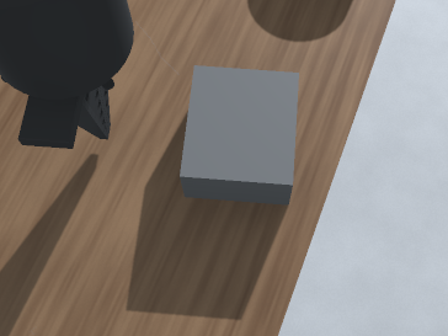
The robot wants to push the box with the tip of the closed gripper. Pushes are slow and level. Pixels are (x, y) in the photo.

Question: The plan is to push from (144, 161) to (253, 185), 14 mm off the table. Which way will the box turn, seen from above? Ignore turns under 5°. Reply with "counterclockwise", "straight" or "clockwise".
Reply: counterclockwise
